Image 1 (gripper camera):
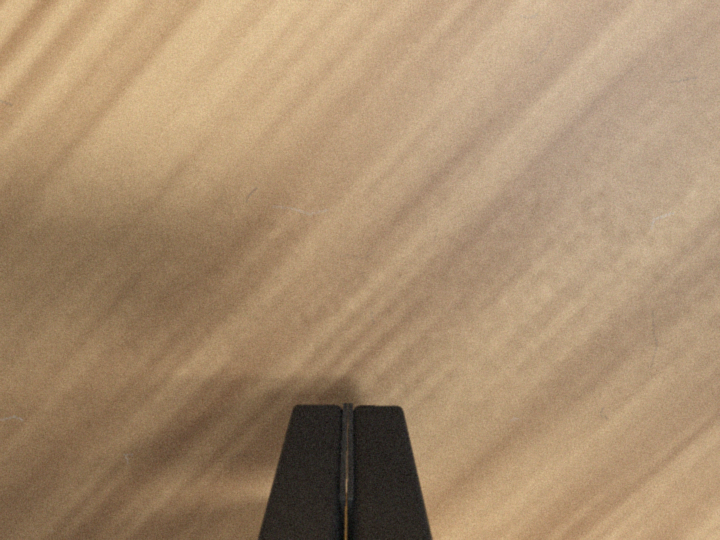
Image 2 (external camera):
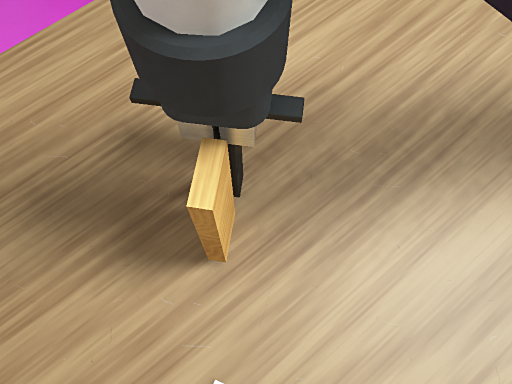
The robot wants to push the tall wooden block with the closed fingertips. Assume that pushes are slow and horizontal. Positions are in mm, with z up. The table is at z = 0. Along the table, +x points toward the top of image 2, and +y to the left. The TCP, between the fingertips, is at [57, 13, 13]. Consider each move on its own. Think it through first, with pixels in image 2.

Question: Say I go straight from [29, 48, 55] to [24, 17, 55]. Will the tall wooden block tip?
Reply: Center of mass: [216, 210]
Path: [170, 198] to [218, 205]
The push is 55 mm up, and the edge of the base is 7 mm past the center of mass.
Tipping takes table friction over about 0.1, and most tables have more.
Answer: Yes.

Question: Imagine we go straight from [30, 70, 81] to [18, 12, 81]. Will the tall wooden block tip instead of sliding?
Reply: Center of mass: [216, 210]
Path: [127, 181] to [223, 200]
The push is 81 mm up, and the edge of the base is 7 mm past the center of mass.
Tipping takes table friction over about 0.1, and most tables have more.
Answer: Yes

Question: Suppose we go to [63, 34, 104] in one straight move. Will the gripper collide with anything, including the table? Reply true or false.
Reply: Path of the gripper's tip: [228, 184] to [185, 114]
Height above the table: 13 mm to 104 mm
Nothing is in the way.
Answer: false

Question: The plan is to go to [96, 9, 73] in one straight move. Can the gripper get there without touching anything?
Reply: Path of the gripper's tip: [228, 184] to [230, 97]
Height above the table: 13 mm to 73 mm
Nothing is in the way.
Answer: Yes.
